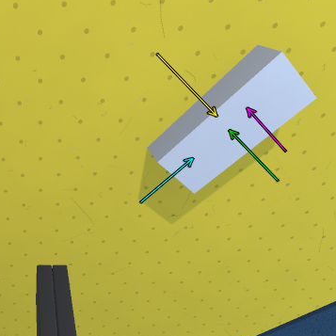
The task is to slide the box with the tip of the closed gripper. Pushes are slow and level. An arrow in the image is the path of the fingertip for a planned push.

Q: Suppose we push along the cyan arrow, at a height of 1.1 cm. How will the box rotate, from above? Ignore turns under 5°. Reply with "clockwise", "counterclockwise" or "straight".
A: straight
